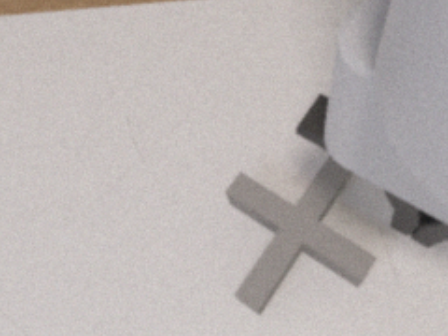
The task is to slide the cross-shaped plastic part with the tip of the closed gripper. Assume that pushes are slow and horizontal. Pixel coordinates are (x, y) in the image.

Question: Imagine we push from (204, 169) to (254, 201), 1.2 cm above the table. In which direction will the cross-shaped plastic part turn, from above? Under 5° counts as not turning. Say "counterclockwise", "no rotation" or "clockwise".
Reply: no rotation
